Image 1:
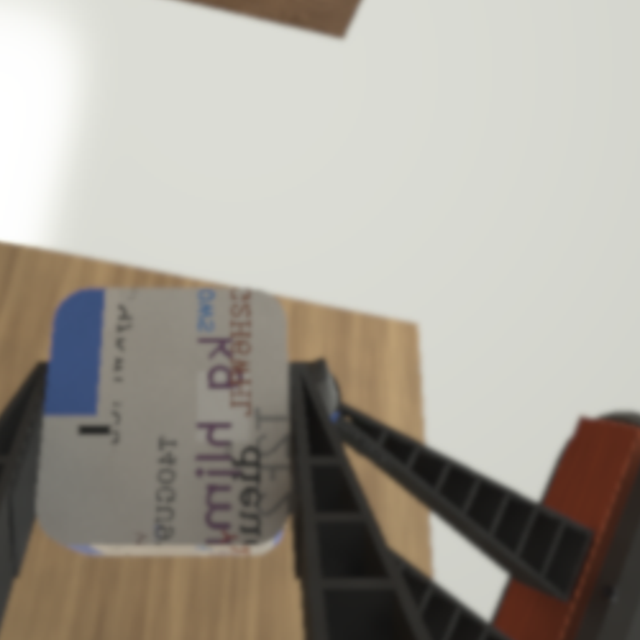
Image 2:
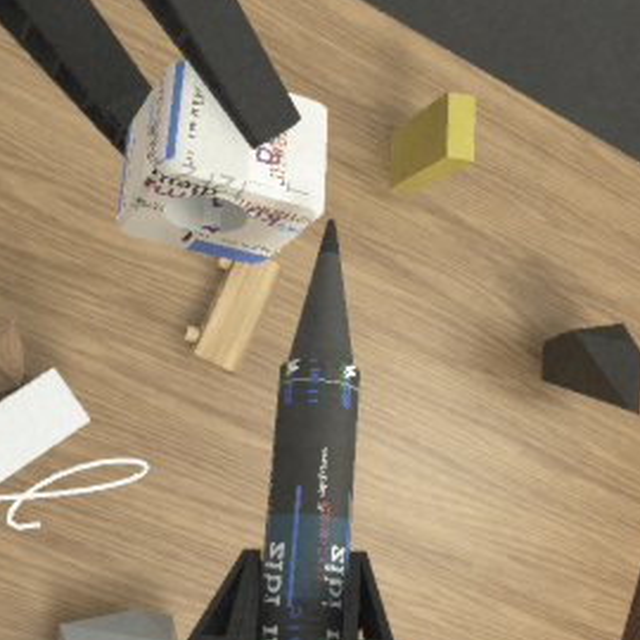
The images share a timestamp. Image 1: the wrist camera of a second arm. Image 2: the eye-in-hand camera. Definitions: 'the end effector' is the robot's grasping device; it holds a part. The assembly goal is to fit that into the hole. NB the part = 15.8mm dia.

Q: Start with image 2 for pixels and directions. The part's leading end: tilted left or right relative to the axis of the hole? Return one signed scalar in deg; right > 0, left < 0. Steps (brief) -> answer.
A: Leading end at (331, 220)
50 mm back along its center line: (313, 461)
If it were straight, that would be at (322, 460)
The difference has a component of 8.7 px left
At about 5.28 px/mm, that's 8.7 / 5.28 = 1.6 mm
Its back end leans asin(1.6 / 50) = 2° that way, so its leading end points right
Answer: 2
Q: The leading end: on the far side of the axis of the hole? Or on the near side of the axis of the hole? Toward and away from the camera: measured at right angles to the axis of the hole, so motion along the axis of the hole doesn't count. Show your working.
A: Leading end at (331, 220), hole at (205, 215)
Gap along the axis ≈ 7.0 mm
Pushed straight in, it lands at (332, 190)
Its miss has a component of 33.7 px to the near side
Scale that way ≈ 2.1 px/mm
Offset = 33.7 / 2.1 = 16.0 mm
Answer: near side
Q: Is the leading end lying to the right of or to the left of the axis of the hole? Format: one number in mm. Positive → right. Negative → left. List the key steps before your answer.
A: Leading end at (331, 220), hole at (205, 215)
Gap along the axis ≈ 7.0 mm
Pushed straight in, it lands at (332, 190)
Its miss has a component of 124.7 px right
Scale that way ≈ 4.61 px/mm
Offset = 124.7 / 4.61 = 27.0 mm
Answer: 27.0
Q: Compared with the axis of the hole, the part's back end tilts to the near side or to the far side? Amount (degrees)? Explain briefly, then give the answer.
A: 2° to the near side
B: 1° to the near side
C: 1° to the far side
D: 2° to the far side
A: If it were straight, the part would be seen about 64° from end-on
It's seen about 66° from end-on
Its back end leans 66 - 64 = 2° to the far side, so its leading end points to the near side
Answer: D
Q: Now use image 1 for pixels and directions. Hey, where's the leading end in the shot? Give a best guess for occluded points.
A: (322, 361)
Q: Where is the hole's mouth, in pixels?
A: (188, 457)
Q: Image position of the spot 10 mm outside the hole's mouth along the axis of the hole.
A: (191, 465)
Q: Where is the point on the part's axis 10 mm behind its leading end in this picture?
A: (316, 373)
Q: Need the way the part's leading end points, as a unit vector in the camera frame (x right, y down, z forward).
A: [0.03, -0.50, -0.87]
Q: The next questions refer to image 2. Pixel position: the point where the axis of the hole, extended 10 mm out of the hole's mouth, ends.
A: (202, 255)
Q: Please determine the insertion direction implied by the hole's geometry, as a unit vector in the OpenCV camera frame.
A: [0.02, -0.93, 0.38]
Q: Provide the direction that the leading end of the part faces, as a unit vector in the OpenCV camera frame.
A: [0.06, -0.94, 0.35]
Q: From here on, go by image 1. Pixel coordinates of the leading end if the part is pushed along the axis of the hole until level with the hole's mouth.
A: (324, 352)
